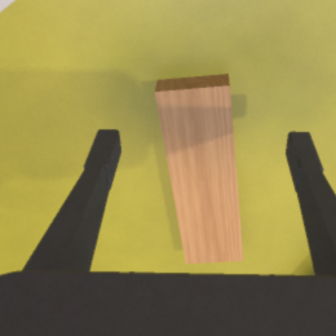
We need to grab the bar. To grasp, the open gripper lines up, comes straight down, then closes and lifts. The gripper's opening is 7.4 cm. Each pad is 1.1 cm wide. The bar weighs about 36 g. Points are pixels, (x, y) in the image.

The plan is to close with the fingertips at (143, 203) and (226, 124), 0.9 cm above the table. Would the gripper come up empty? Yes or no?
Yes
